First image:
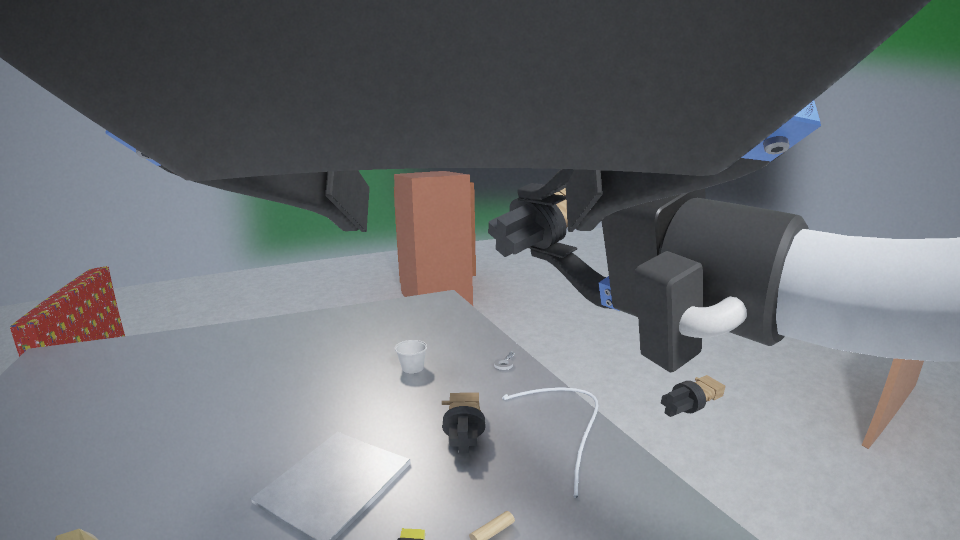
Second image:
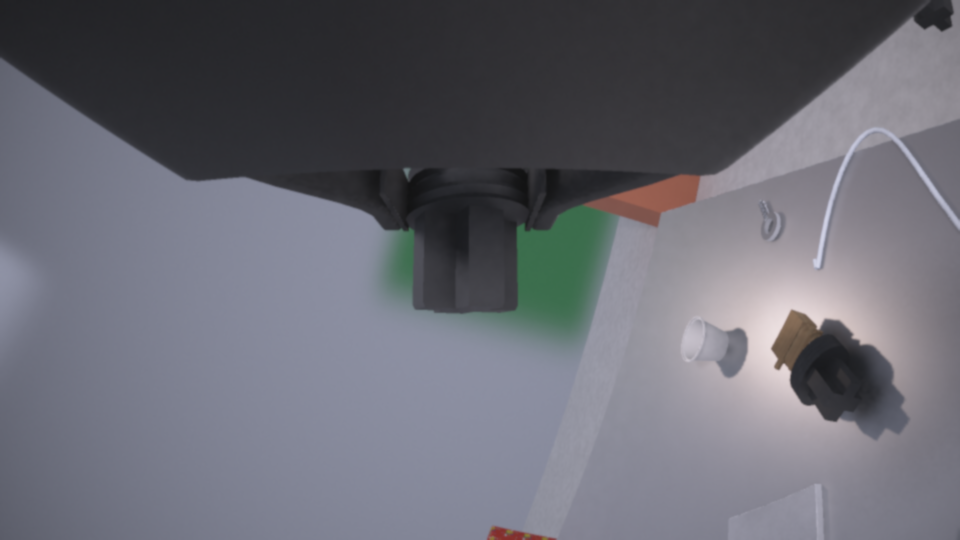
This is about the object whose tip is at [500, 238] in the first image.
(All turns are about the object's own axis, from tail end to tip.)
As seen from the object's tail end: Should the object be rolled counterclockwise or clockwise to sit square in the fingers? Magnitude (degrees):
Clockwise, 24.5°
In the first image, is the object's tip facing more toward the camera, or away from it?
Toward
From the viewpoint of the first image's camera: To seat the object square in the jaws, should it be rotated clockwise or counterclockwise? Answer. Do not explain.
Counterclockwise
